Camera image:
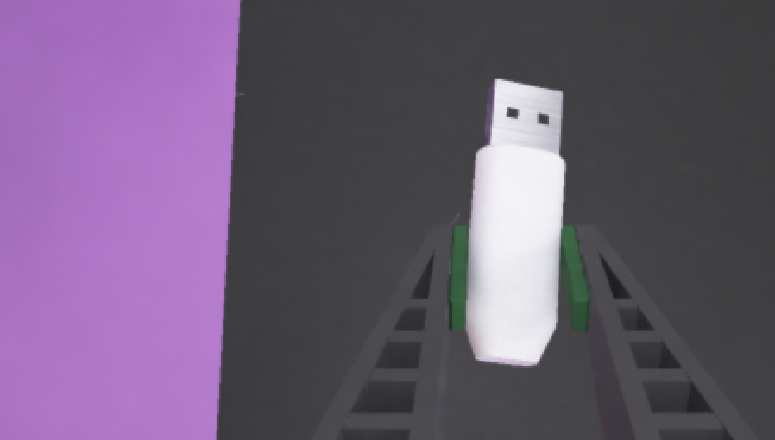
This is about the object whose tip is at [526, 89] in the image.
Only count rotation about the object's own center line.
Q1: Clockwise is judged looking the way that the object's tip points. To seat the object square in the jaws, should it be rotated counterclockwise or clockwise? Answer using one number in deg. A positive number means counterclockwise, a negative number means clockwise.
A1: 16

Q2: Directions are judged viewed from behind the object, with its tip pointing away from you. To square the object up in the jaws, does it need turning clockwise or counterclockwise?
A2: counterclockwise
